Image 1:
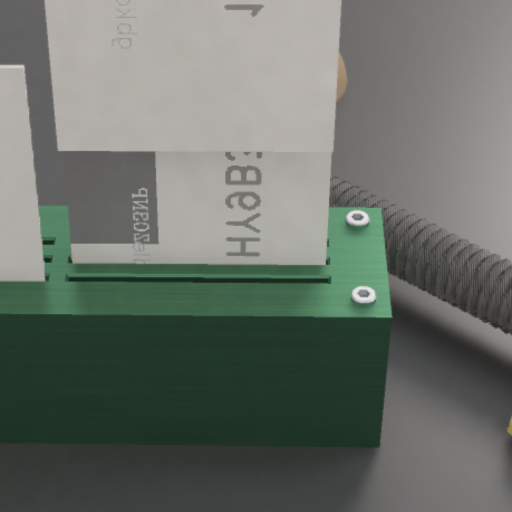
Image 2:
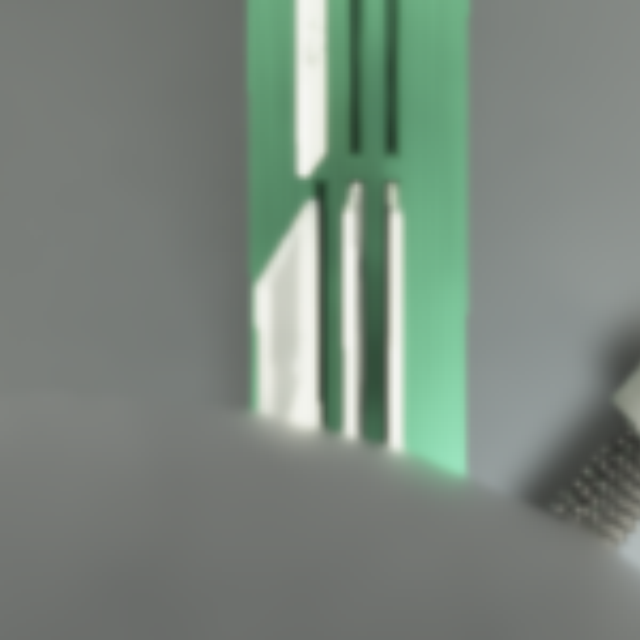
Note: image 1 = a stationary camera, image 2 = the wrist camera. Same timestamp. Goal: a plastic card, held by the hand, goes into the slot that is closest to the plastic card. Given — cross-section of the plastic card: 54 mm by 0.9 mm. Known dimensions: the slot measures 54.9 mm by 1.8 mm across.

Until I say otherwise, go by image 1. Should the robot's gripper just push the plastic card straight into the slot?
Yes. It's lined up and straight, so push it straight in.
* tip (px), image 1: [195, 150]
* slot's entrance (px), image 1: [197, 278]
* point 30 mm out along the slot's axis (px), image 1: [195, 161]
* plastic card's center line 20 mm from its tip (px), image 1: [193, 63]
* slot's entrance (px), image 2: [320, 342]
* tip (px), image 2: [313, 381]
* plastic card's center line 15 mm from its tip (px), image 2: [308, 404]
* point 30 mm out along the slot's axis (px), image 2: [312, 379]
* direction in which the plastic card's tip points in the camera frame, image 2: [0.00, -0.12, 0.99]
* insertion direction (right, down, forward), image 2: [0.00, -0.12, 0.99]
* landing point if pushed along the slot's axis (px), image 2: [322, 341]
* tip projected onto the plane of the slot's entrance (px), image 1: [197, 277]
